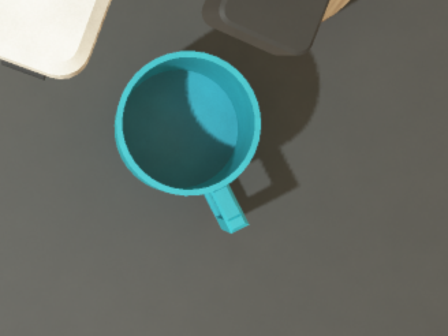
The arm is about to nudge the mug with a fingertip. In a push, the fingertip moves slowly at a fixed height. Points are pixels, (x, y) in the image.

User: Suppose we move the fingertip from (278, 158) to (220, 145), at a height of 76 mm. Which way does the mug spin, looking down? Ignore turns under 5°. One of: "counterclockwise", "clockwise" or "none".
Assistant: none
